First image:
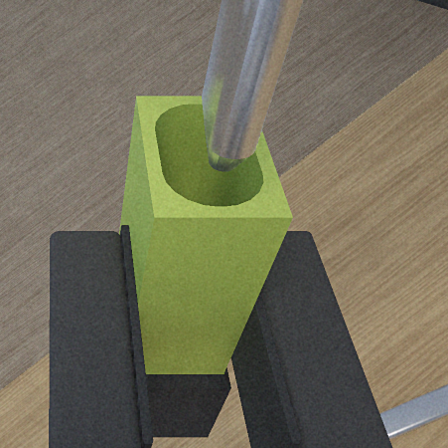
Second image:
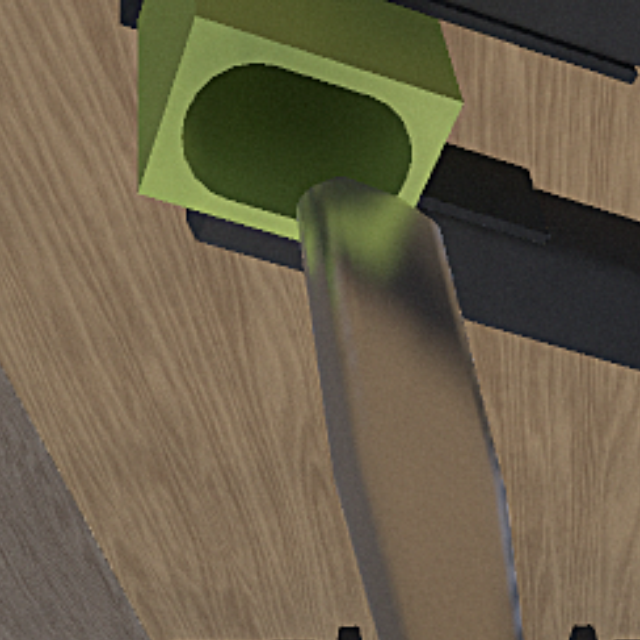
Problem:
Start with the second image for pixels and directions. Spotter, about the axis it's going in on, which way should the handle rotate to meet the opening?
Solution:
Counterclockwise
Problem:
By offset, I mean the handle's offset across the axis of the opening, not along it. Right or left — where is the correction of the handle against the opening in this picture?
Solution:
Left
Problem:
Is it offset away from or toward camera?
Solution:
Away
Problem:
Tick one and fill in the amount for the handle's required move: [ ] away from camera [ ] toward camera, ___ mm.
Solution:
Toward camera, 4 mm
